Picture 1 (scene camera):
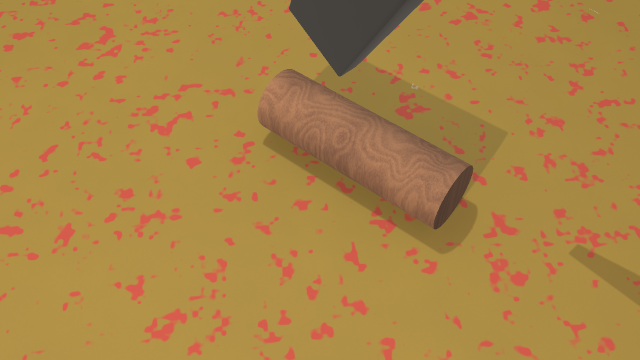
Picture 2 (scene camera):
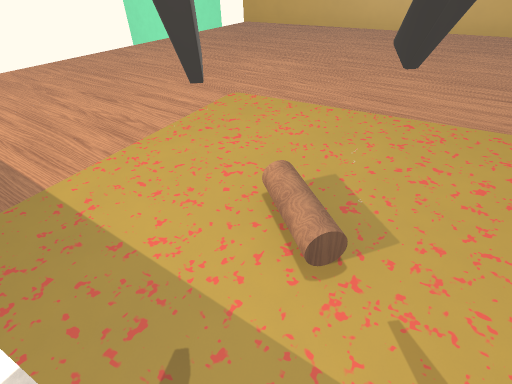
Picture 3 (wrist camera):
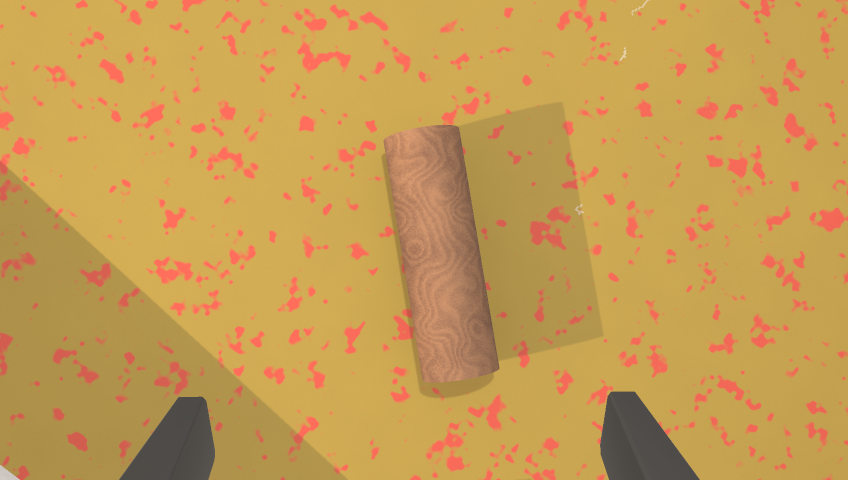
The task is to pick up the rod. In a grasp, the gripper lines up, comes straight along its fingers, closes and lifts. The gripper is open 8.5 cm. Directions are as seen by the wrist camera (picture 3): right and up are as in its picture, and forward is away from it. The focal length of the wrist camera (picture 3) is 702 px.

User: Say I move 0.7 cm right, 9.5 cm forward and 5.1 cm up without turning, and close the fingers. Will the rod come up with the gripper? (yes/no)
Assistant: no
